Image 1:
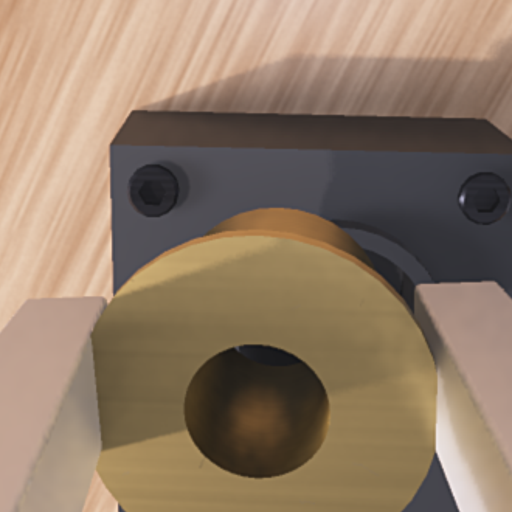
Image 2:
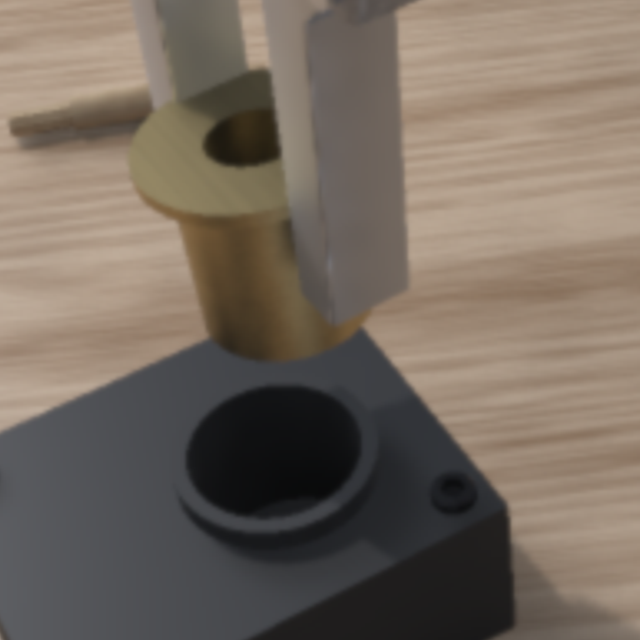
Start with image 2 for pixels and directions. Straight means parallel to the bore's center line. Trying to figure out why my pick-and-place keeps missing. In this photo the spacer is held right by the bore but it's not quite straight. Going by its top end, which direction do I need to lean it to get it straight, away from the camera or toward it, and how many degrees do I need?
Toward the camera, 5°
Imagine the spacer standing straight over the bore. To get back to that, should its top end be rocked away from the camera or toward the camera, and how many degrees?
Toward the camera, 5 degrees.
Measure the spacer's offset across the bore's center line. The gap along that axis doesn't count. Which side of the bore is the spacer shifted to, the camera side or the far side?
The far side, 10.6 mm.
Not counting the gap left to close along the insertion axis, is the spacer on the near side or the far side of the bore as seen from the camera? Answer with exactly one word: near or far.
far
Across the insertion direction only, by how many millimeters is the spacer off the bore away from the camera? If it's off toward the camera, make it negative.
+10.6 mm
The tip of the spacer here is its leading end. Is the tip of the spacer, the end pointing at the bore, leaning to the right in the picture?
Yes
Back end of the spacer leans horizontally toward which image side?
Left
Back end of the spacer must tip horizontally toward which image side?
Right
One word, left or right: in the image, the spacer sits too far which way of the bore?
right
